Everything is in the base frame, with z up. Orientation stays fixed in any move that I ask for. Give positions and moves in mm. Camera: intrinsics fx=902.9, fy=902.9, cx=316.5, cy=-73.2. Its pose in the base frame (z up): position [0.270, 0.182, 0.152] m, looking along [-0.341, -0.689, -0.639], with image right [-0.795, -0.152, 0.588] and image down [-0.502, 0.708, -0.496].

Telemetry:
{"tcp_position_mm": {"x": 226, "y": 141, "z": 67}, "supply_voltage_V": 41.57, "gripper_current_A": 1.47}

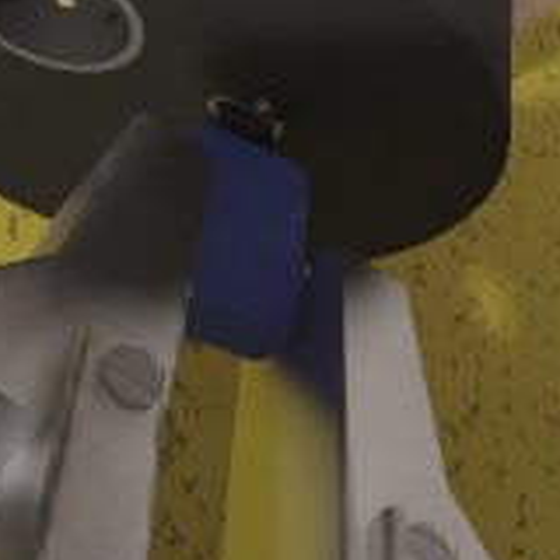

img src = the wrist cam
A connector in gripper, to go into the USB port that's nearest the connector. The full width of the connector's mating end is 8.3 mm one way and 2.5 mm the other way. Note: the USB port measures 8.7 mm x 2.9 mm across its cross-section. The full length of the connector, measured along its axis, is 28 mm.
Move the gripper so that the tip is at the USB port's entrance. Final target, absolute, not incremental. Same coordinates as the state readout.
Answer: {"x": 226, "y": 141, "z": 67}
